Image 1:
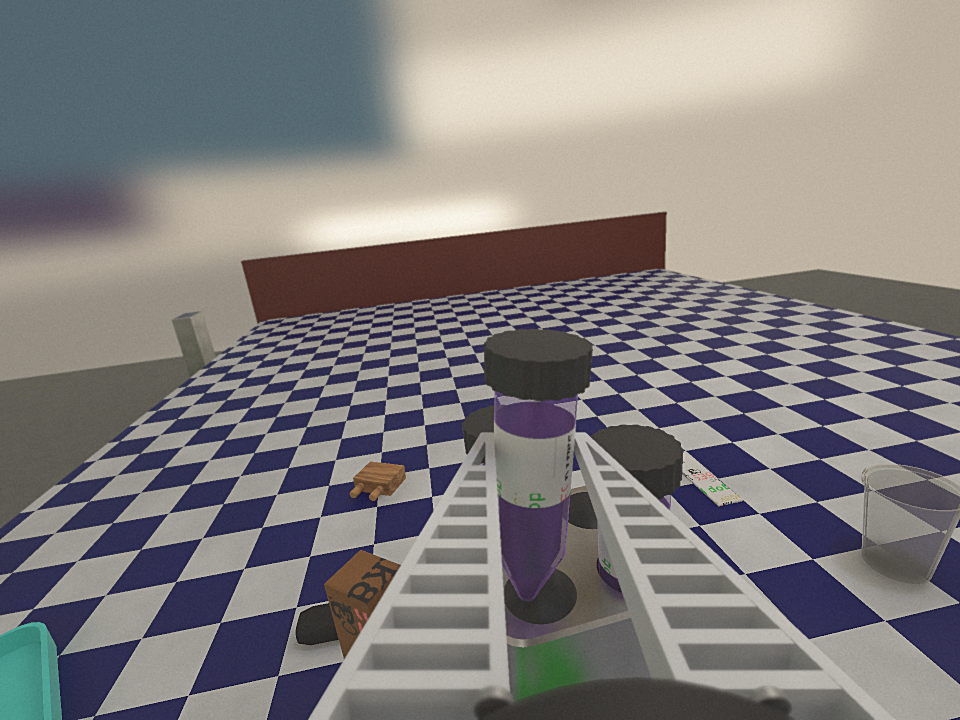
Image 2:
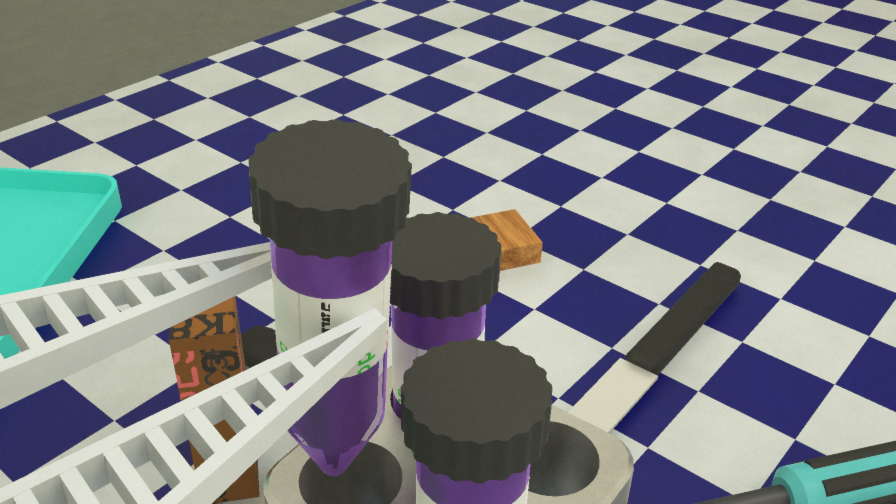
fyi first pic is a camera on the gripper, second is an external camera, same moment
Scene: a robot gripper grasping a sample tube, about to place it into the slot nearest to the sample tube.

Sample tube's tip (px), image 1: [526, 594]
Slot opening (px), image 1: [539, 592]
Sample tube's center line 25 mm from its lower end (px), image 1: [529, 543]
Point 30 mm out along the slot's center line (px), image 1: [535, 531]
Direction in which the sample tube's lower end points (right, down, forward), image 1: [0.00, 0.94, 0.34]
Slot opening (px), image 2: [350, 478]
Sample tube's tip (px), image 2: [333, 466]
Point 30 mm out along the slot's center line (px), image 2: [346, 401]
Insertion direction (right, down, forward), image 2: [-0.02, 0.82, 0.57]
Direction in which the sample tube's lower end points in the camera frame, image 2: [-0.07, 0.77, 0.64]
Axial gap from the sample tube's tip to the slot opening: 1.8 mm
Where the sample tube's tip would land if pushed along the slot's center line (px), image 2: [334, 470]
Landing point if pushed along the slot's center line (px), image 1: [527, 597]

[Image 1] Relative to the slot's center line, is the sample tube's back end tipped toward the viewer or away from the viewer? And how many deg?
0.6° toward

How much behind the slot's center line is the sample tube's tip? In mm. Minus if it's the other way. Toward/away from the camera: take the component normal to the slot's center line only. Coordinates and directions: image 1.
-2.2

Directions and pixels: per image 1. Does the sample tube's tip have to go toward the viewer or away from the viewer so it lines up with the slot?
Away

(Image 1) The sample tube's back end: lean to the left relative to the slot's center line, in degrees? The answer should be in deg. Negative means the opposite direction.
-5.8

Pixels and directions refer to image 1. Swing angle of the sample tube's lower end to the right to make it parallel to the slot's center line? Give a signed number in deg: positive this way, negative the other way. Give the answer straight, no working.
5.8

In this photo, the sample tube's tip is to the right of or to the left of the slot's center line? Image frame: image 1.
Left

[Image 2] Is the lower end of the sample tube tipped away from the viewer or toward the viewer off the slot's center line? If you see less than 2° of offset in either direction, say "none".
Away

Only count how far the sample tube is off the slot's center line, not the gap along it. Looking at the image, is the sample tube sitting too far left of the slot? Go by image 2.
Yes

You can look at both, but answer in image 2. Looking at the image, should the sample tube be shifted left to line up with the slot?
No

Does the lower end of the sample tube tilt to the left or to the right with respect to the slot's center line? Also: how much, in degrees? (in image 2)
2.4° left
